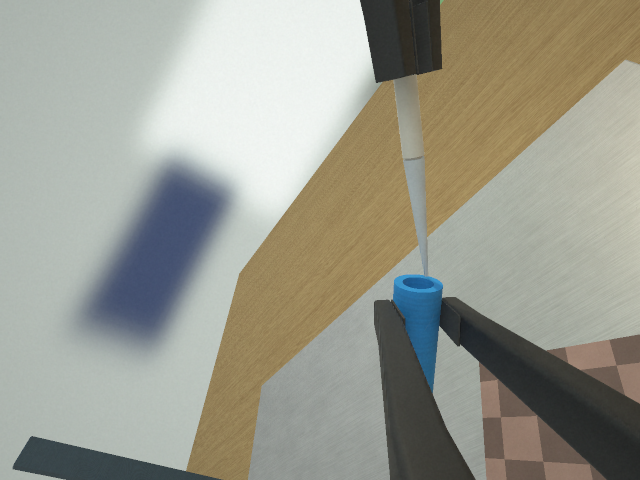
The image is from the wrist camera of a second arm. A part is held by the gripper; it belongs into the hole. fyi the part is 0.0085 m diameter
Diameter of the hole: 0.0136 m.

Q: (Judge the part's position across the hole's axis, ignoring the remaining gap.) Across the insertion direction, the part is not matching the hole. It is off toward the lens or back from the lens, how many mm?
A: Back from the lens, 5.8 mm.
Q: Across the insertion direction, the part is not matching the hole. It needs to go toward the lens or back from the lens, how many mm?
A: Toward the lens, 5.8 mm.
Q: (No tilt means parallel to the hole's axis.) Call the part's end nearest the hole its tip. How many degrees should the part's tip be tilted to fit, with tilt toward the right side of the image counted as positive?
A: -9.2°
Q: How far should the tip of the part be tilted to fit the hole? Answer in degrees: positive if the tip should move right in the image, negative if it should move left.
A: -9.2°
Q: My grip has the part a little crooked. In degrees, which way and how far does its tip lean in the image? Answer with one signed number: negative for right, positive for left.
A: -9.2°
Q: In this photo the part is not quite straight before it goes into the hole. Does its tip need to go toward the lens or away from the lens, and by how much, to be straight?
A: Toward the lens, 8.1°
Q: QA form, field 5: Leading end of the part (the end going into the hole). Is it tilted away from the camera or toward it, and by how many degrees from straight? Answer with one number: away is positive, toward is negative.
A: 8.1°
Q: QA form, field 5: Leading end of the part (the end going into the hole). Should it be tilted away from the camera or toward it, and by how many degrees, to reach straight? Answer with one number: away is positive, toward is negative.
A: -8.1°
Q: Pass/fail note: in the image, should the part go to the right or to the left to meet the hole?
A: To the left
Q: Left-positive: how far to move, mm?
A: 3.4 mm
